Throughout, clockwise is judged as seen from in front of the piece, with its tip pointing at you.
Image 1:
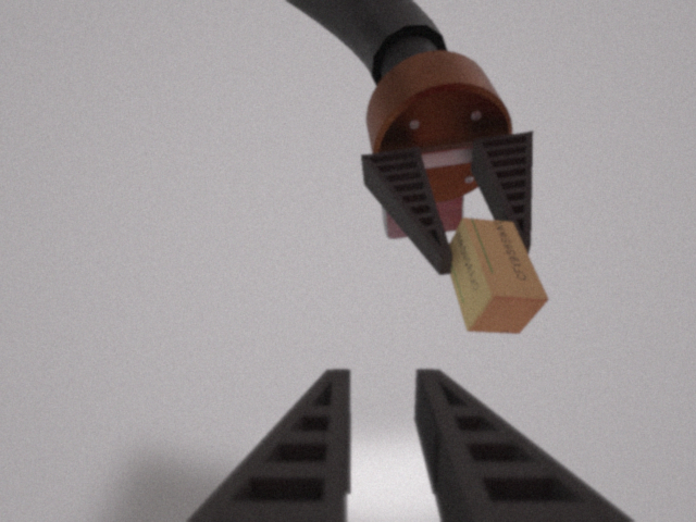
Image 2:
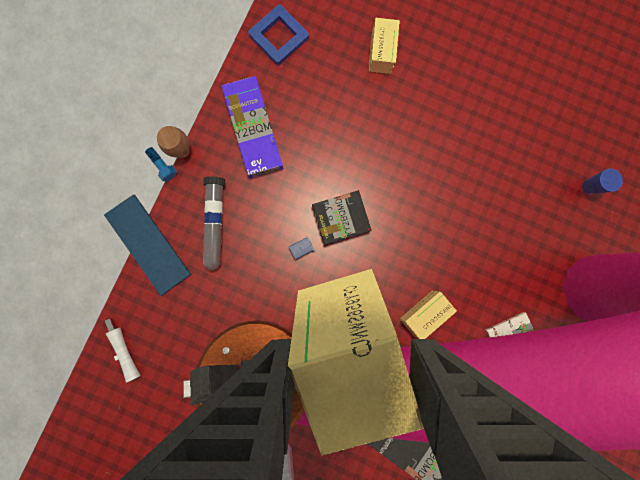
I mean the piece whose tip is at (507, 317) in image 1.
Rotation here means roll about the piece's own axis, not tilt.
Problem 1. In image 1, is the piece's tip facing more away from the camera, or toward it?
toward

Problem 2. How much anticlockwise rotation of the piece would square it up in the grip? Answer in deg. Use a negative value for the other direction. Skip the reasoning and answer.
18
